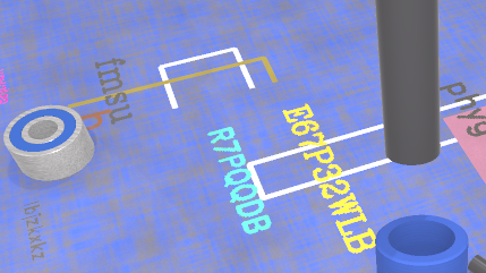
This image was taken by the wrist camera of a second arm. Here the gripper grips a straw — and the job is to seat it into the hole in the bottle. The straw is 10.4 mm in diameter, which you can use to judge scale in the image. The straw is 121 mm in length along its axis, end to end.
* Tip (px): (412, 151)
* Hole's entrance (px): (421, 237)
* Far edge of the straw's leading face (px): (412, 137)
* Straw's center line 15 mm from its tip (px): (409, 75)
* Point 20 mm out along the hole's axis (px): (420, 134)
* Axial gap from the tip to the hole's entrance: 10.3 mm
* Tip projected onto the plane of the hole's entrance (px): (413, 199)
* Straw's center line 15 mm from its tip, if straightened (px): (411, 72)

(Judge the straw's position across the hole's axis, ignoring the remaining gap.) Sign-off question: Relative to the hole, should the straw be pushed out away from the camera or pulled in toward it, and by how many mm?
In toward the camera, 14.1 mm

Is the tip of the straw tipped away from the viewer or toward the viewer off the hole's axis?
Away

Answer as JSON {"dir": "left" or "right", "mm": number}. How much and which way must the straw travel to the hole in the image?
{"dir": "right", "mm": 1.4}

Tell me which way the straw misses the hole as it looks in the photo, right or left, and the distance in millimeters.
Left, 1.4 millimeters

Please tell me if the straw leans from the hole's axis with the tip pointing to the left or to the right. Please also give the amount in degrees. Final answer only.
1 degree right
